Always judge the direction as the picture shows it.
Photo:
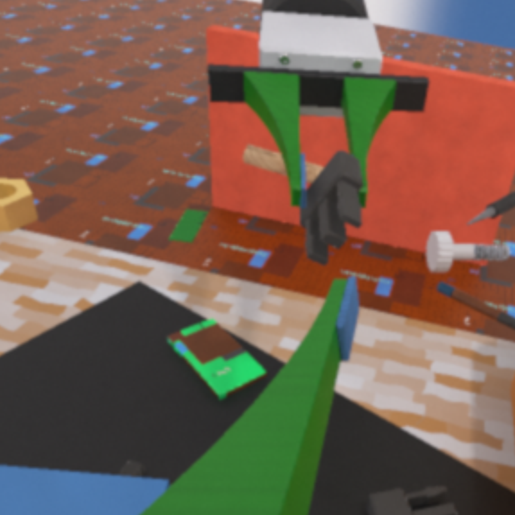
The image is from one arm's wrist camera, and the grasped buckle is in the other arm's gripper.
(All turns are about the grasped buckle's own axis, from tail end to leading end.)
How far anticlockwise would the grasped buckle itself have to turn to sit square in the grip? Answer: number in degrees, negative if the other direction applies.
+31
